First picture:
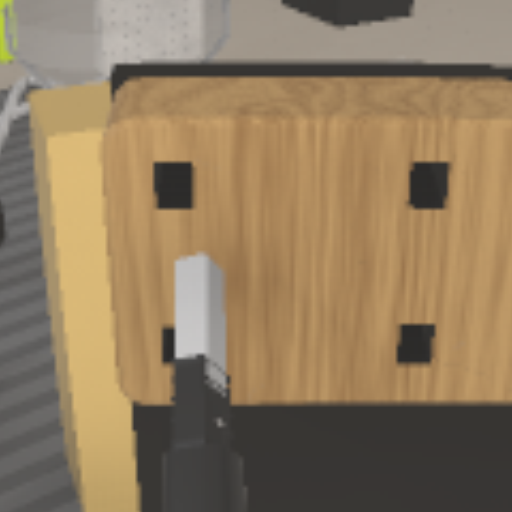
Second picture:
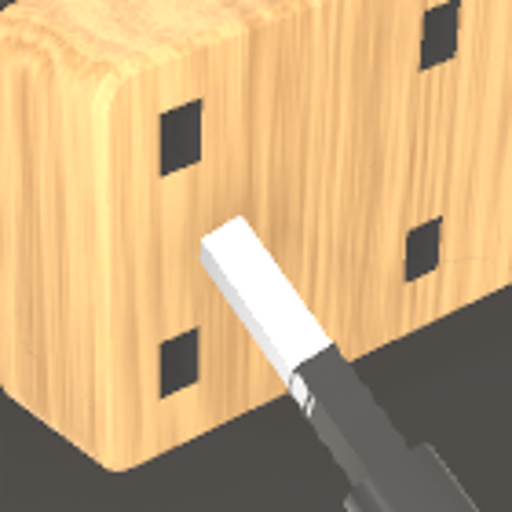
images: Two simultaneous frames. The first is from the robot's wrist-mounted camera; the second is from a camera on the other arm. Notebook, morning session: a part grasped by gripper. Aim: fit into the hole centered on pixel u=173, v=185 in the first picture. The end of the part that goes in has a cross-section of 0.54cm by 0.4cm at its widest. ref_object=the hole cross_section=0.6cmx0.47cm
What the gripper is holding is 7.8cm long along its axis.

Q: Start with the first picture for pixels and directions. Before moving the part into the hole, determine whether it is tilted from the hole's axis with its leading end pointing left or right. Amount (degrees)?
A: Left, 4°
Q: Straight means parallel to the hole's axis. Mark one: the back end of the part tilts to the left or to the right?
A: right
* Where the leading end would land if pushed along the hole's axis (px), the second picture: (205, 228)
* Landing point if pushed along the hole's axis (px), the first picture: (200, 258)
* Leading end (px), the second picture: (219, 237)
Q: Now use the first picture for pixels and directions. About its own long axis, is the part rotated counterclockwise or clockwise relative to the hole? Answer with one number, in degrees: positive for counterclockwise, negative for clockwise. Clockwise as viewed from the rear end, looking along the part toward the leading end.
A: 23
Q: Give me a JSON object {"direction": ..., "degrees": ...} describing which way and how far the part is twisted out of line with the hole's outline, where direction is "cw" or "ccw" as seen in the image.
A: {"direction": "ccw", "degrees": 23}
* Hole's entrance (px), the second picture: (180, 137)
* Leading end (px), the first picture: (200, 265)
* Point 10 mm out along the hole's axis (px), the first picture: (169, 222)
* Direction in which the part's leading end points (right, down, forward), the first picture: [-0.03, -0.93, 0.35]
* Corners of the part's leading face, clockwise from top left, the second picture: (201, 238), (240, 214), (237, 235), (198, 259)
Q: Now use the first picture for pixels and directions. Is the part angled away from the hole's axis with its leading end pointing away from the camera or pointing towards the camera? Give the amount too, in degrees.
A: Towards, 33°
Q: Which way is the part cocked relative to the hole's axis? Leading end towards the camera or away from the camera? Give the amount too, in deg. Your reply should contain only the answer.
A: Towards, 33°
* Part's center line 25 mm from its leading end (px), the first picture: (203, 459)
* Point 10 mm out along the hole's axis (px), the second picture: (260, 183)
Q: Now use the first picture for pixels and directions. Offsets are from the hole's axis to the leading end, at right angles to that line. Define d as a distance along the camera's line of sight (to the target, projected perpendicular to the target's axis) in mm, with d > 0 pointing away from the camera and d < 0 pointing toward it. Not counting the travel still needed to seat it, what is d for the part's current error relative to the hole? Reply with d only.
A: 9.5
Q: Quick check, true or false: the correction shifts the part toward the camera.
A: True
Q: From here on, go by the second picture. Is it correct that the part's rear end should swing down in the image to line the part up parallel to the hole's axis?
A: No
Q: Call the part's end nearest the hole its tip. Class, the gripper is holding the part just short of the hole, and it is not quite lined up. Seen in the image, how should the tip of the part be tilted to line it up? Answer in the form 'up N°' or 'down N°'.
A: down 24°
